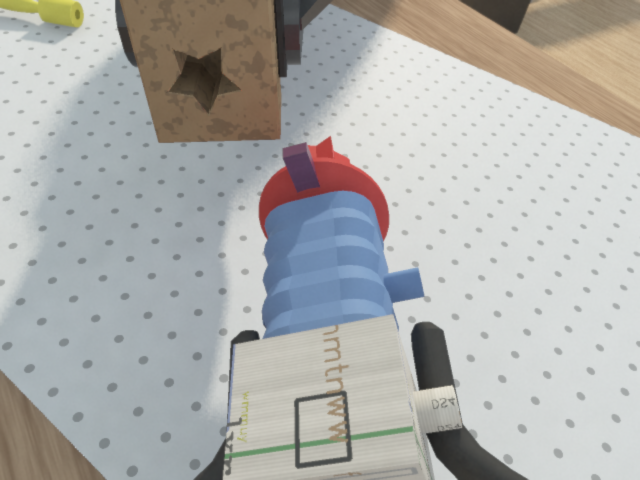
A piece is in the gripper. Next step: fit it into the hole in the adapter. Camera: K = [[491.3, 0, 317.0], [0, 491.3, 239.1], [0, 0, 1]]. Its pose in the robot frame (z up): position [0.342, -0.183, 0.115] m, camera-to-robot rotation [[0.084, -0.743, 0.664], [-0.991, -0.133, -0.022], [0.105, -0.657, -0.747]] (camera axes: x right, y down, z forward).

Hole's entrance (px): (202, 80)
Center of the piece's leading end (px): (320, 157)
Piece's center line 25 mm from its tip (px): (325, 228)
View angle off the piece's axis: 38.7°
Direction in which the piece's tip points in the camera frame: [-0.04, -0.74, 0.67]
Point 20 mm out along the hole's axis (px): (189, 127)
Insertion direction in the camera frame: [-0.04, -0.70, 0.72]
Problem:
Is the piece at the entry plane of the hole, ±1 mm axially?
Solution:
Yes
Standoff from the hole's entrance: 0.6 mm
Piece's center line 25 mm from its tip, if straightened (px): (325, 222)
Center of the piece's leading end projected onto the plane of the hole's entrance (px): (320, 156)
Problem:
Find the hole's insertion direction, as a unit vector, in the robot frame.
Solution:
[0.99, 0.12, -0.08]
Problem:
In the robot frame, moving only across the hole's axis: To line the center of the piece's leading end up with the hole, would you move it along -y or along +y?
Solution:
+y
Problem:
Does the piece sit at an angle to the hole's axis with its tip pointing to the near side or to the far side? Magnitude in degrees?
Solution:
Near side, 3.9°
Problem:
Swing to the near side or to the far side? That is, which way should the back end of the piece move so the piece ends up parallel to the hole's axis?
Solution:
Near side
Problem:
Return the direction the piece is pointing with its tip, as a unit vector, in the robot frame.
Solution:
[0.99, 0.13, -0.01]
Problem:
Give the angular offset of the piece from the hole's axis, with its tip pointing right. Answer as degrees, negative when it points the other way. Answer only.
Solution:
-0.6
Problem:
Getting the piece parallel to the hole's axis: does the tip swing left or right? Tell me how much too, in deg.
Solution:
Right, 0.6°
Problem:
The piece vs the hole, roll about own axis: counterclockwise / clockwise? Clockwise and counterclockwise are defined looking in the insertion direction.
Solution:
Counterclockwise
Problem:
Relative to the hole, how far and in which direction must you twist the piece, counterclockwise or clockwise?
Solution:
Twist it 15.7° clockwise.
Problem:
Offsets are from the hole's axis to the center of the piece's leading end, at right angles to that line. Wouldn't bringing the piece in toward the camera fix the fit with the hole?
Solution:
Yes
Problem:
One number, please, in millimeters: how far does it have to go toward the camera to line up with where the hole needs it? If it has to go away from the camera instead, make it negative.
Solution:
+17.8 mm
